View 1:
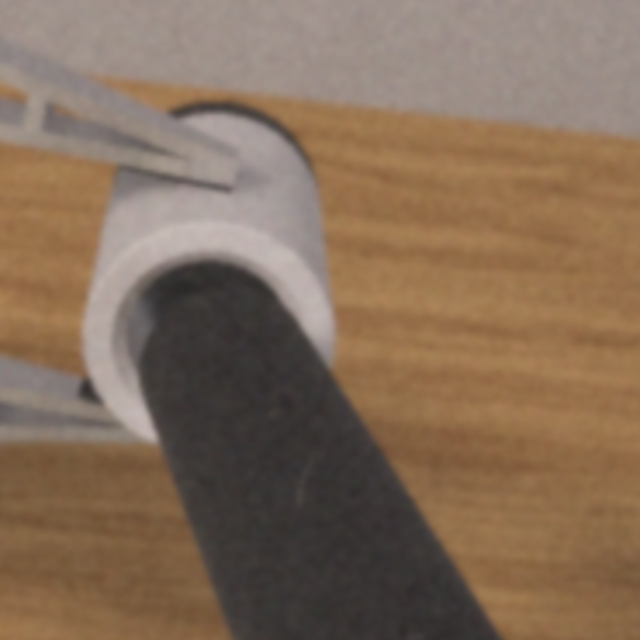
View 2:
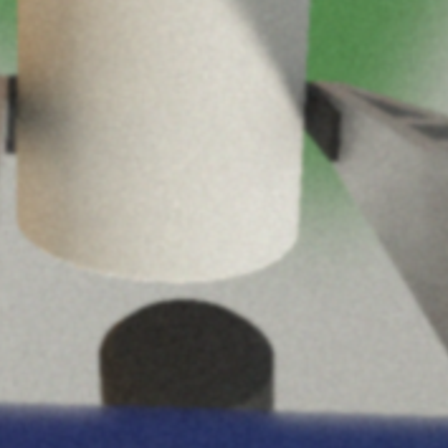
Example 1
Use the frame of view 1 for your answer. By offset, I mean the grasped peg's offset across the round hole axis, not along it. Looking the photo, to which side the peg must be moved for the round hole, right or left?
Left
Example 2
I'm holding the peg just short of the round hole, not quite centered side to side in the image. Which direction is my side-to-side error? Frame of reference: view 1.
Rightward.
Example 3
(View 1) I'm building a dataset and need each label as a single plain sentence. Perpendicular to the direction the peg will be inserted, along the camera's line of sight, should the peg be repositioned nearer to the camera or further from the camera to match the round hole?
It should be repositioned further from the camera.
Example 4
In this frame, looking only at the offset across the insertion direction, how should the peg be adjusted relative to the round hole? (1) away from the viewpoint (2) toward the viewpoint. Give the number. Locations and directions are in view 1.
1
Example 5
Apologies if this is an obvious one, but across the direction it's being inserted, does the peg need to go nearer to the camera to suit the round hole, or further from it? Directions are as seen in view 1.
further
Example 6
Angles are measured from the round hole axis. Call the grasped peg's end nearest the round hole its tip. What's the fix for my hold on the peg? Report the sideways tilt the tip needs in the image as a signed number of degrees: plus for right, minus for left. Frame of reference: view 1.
11°
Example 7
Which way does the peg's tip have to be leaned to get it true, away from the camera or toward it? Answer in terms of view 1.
Toward
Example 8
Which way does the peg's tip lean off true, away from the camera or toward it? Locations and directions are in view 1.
Away
